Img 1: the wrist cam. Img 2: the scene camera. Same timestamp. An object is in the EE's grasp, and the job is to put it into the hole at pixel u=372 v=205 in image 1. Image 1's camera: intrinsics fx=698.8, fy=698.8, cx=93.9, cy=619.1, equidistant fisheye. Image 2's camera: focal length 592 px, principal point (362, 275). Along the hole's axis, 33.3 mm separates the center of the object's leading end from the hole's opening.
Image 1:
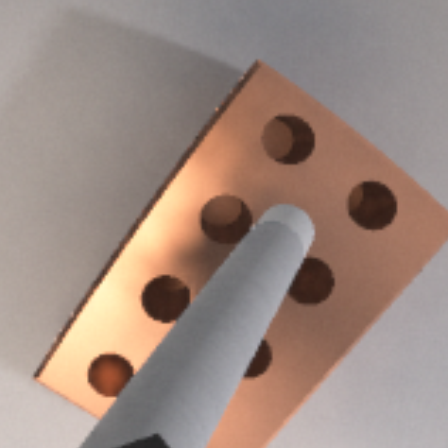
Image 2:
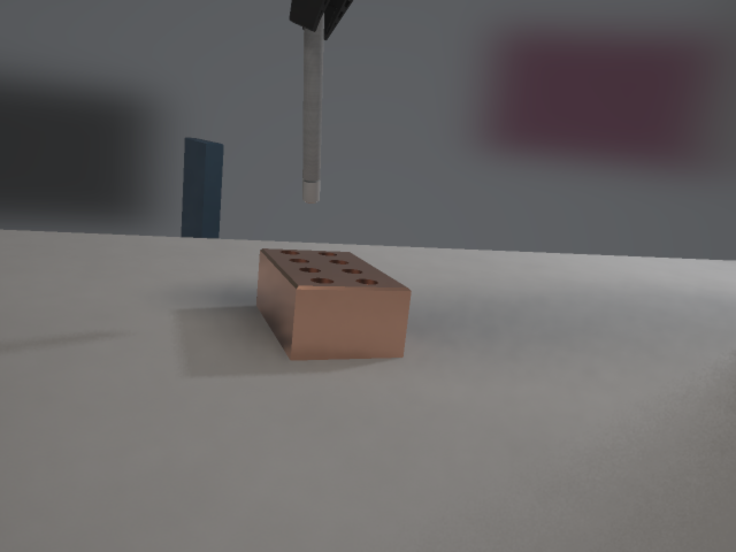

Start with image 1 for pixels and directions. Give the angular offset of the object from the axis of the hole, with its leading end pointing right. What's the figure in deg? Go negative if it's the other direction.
16
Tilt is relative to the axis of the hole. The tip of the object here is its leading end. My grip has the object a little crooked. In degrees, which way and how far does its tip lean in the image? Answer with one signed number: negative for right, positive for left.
-16°
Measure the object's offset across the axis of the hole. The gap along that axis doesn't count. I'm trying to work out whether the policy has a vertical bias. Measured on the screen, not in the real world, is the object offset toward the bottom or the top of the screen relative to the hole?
Bottom
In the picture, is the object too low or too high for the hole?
It's too low in the picture.
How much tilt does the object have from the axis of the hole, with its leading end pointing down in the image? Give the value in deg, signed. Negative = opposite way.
-10
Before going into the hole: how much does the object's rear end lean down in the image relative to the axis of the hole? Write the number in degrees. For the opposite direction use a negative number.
10
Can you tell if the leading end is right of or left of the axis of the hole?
Left
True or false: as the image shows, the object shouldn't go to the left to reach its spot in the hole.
True
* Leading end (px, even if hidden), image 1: (287, 228)
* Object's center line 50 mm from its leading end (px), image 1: (215, 338)
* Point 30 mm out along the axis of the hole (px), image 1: (410, 223)
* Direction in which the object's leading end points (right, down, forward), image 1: [0.39, -0.71, 0.59]
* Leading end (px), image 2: (311, 200)
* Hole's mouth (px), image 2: (327, 254)
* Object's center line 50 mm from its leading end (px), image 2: (312, 112)
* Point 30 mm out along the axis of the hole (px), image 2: (332, 205)
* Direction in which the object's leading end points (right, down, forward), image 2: [-0.06, 0.85, 0.52]
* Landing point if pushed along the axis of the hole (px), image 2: (306, 258)
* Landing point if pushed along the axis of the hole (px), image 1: (267, 209)
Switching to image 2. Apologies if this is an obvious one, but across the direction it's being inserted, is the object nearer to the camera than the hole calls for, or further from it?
nearer
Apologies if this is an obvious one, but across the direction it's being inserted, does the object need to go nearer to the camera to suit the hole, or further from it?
further
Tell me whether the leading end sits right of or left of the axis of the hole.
Left
